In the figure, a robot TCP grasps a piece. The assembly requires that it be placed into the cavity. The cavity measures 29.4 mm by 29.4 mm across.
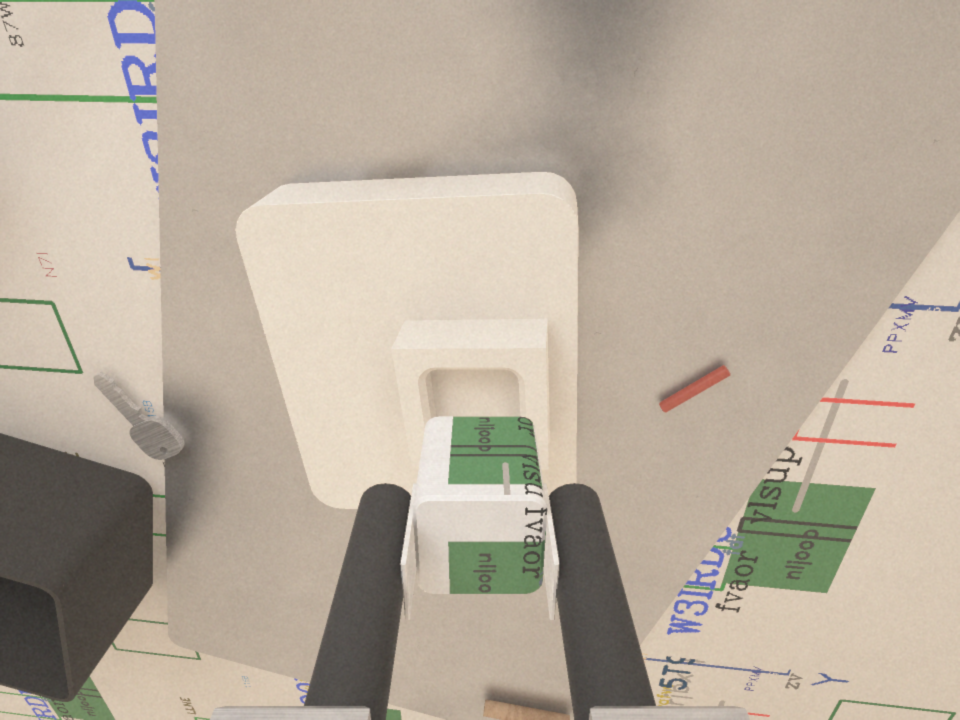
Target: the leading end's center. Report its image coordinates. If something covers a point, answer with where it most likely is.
[479, 460]

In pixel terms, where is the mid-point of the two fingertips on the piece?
[480, 509]

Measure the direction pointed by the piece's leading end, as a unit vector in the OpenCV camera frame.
[0.00, -0.44, 0.90]

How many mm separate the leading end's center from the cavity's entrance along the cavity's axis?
32.7 mm

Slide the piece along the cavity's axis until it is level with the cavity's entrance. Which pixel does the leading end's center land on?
[492, 390]

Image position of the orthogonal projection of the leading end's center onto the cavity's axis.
[458, 483]

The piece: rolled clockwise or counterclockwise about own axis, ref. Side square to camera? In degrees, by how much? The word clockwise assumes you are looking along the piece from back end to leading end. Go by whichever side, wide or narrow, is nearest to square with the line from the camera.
0 deg

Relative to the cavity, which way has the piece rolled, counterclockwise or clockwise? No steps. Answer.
clockwise

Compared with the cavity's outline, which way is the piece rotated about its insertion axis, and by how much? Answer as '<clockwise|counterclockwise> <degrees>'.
clockwise 4

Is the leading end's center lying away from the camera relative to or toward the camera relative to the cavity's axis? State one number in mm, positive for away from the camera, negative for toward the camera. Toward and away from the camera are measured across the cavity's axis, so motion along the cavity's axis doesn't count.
-9.6

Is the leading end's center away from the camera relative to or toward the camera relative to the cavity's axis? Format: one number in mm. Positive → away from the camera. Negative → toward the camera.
-9.6

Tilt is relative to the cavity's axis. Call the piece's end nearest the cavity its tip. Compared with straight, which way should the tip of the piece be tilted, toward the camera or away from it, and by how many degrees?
Toward the camera, 6°

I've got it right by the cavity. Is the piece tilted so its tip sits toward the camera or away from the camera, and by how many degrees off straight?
Tip away from the camera, 6°

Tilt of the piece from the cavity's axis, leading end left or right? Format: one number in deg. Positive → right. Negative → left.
-6

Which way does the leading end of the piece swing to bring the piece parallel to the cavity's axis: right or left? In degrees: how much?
right, 6 deg
